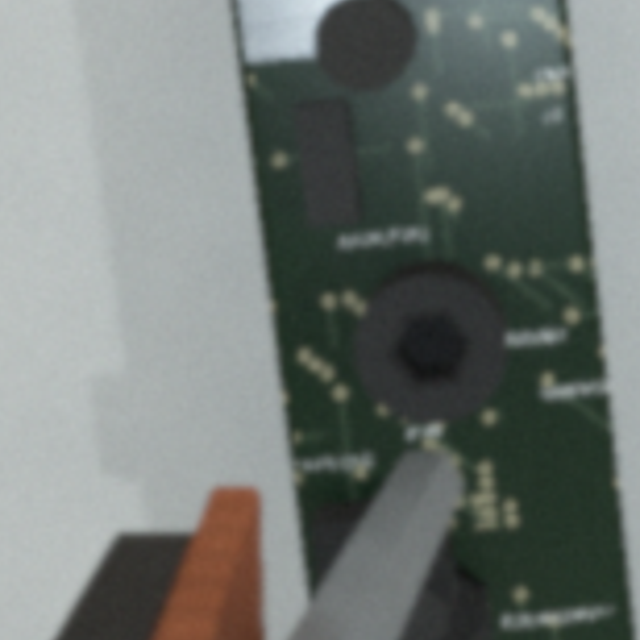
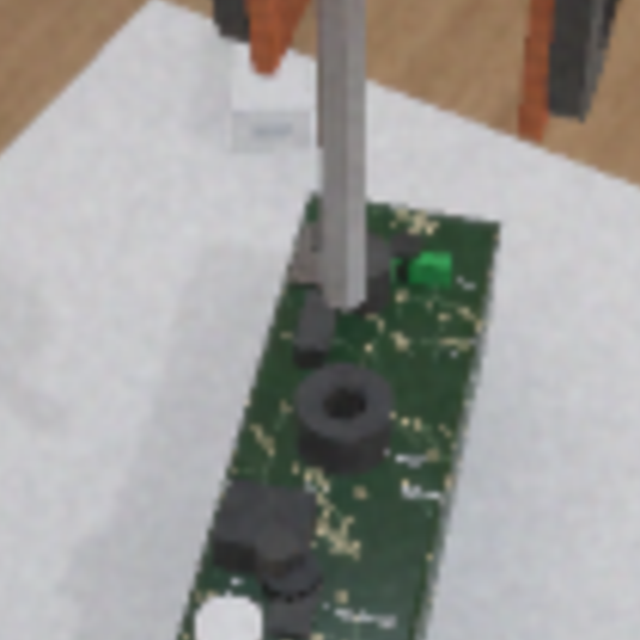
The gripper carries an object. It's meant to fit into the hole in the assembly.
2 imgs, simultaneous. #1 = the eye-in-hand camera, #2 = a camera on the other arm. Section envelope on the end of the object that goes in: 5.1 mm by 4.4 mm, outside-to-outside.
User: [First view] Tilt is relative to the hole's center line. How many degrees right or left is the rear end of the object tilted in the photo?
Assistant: 4° left.
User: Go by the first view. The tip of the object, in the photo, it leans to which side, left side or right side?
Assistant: right
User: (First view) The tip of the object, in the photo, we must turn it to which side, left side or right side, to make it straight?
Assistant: left
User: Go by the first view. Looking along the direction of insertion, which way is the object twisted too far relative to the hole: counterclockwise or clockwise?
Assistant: clockwise
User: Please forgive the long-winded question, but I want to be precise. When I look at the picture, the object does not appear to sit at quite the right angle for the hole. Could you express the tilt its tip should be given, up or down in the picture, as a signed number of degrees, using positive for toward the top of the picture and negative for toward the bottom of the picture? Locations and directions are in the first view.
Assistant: +4°
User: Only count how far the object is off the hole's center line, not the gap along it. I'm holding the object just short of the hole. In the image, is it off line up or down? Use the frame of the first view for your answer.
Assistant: down
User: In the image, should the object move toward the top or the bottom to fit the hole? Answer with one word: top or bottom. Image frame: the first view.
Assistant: top
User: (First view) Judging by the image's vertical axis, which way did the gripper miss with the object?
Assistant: Down
